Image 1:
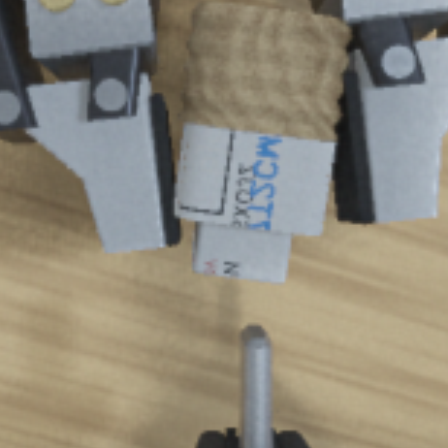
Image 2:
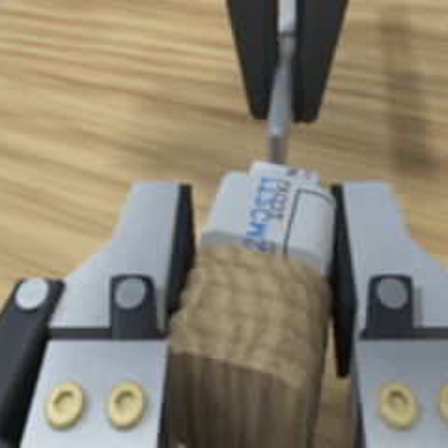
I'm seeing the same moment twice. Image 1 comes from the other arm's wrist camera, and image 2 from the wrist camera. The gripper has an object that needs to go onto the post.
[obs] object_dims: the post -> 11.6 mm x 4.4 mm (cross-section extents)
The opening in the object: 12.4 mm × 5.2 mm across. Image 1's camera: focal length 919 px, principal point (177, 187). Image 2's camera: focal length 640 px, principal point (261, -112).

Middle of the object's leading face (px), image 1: (235, 264)
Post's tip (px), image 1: (255, 331)
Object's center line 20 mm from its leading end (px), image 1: (253, 137)
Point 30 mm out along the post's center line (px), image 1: (257, 133)
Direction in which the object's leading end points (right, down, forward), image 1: [-0.13, 0.98, 0.12]
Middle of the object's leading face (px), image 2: (285, 206)
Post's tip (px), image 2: (275, 152)
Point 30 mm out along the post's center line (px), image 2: (259, 284)
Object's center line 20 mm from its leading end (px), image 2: (262, 297)
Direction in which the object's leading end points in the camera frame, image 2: [0.24, -0.34, 0.91]
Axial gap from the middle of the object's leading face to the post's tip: 9.3 mm
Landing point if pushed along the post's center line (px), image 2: (289, 170)
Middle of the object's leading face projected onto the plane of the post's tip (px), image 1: (234, 323)
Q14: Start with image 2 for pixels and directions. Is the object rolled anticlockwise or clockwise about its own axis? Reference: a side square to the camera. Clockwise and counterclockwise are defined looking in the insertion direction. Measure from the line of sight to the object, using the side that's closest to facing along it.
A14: Anticlockwise
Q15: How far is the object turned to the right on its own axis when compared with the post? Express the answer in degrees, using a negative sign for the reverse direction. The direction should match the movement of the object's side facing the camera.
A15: 0
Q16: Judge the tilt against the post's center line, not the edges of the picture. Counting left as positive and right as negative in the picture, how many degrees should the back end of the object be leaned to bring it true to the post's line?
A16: -7°
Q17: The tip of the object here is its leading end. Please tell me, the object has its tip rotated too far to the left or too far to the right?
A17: Too far to the right.
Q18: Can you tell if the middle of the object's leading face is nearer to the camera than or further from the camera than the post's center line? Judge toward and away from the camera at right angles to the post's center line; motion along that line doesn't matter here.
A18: Further
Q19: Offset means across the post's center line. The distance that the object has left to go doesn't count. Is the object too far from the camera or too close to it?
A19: Too far from the camera, by 4.5 mm.
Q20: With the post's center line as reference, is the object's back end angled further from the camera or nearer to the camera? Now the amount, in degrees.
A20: 1 deg nearer
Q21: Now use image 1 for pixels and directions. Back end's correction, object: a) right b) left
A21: b
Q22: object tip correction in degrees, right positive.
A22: 7
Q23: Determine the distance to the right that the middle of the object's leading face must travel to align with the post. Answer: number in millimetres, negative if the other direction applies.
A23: 3.3
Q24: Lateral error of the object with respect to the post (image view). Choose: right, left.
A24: Left
